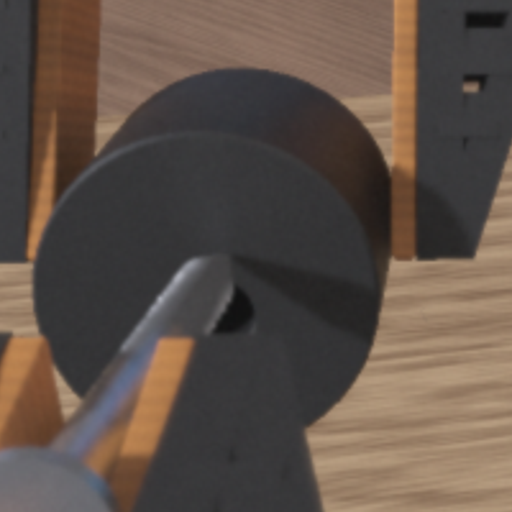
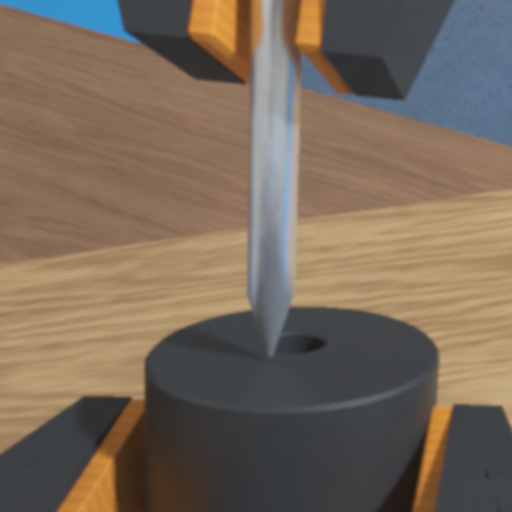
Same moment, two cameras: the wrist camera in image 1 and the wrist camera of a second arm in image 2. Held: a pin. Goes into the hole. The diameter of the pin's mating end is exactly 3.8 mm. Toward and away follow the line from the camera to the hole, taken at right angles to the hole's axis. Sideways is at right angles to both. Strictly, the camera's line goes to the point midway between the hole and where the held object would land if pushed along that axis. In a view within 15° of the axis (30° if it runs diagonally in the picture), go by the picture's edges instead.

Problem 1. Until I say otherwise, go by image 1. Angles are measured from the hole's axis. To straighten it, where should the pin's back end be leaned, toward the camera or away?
It should be leaned away from the camera.

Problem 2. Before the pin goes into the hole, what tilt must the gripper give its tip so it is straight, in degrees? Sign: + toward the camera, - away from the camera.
+4°

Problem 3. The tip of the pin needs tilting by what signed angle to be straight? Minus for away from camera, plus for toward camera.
+4°

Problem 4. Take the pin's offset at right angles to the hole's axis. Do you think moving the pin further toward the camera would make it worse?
Yes

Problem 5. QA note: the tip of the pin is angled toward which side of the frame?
Right

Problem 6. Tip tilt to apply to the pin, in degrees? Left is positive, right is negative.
+3°

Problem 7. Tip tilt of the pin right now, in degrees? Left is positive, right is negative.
-3°
